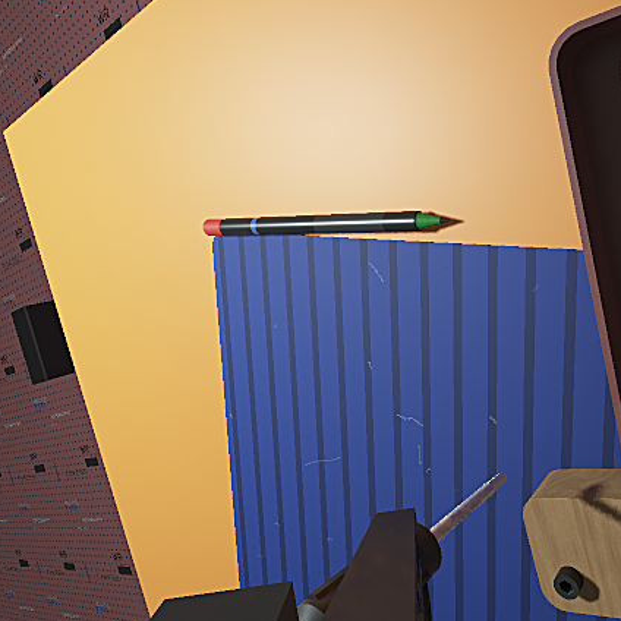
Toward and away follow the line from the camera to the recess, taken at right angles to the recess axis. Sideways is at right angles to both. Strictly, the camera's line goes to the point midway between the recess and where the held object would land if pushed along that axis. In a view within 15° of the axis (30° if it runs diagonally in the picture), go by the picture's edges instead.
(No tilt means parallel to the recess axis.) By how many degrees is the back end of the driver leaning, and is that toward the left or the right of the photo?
4°, toward the left.

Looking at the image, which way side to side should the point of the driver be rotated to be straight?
Left

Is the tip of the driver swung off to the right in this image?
Yes.

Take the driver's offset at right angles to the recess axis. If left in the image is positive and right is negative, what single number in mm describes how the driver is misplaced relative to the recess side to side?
+35.3 mm

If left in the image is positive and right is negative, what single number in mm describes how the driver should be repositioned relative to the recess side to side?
-35.3 mm

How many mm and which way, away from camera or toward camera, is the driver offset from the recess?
26.9 mm toward the camera.

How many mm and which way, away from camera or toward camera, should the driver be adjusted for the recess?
26.9 mm away from the camera.
